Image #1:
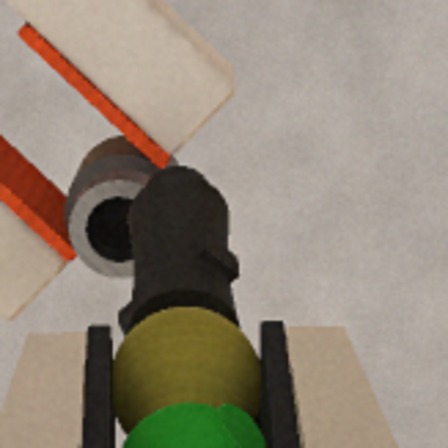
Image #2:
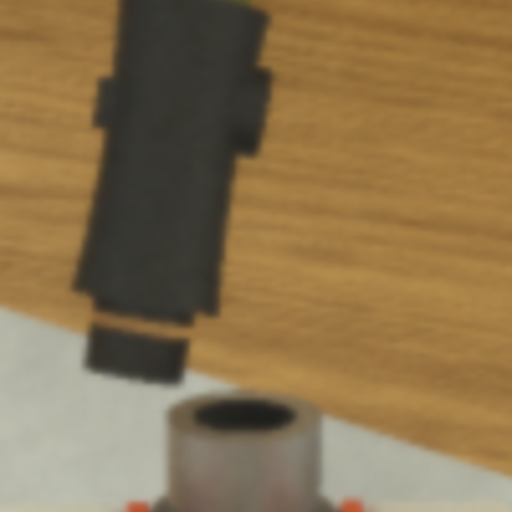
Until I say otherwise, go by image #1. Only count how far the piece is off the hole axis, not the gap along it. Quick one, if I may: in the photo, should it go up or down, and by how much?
Down, 5.4 mm
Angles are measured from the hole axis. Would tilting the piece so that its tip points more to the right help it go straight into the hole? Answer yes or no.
yes
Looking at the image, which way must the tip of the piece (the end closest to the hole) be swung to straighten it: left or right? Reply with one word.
right
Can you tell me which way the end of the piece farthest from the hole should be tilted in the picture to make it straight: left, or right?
Left
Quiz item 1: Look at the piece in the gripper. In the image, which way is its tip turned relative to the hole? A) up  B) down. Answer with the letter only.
A
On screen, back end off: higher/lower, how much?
Lower, 17.3°
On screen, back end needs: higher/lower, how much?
Higher, 17.3°
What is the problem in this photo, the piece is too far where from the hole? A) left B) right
B
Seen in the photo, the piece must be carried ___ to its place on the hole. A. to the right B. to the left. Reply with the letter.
B
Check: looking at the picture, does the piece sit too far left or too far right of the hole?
Too far right
